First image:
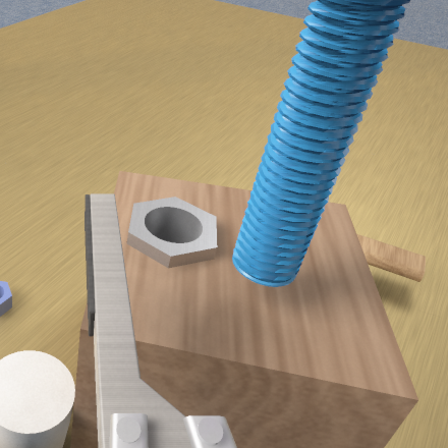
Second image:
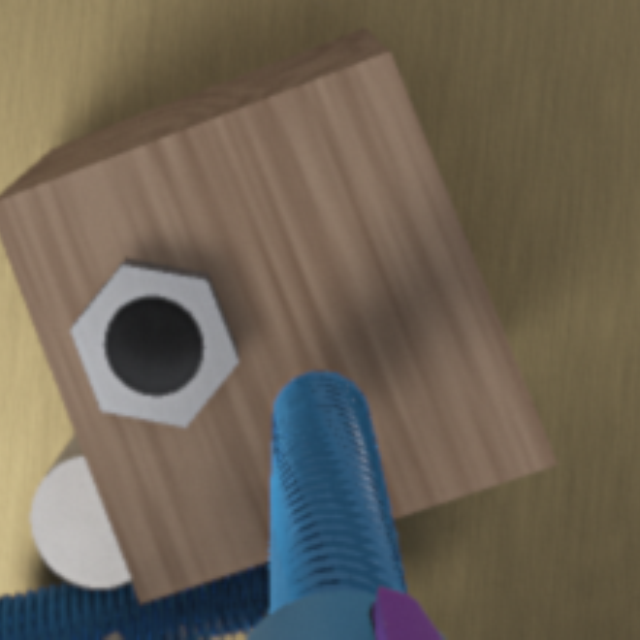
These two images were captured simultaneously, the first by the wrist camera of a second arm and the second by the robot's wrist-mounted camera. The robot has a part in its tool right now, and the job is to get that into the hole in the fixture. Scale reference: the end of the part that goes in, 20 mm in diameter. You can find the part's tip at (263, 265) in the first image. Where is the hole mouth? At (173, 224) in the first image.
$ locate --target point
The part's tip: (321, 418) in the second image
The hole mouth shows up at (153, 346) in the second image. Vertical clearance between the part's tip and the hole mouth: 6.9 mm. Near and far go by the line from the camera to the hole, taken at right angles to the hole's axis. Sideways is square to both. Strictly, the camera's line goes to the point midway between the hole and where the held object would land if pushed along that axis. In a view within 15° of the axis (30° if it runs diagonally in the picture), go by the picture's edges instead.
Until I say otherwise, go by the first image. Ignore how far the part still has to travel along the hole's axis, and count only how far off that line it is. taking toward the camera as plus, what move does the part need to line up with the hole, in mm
-17 mm
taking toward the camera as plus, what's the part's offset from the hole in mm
+17 mm
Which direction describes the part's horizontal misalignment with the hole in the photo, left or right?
Right
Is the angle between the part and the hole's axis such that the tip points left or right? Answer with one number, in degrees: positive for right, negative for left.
0
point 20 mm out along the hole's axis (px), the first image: (182, 179)
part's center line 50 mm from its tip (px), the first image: (313, 125)
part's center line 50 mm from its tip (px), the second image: (334, 552)
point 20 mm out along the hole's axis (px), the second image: (142, 382)
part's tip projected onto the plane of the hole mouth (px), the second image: (320, 404)
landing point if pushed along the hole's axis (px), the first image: (258, 281)
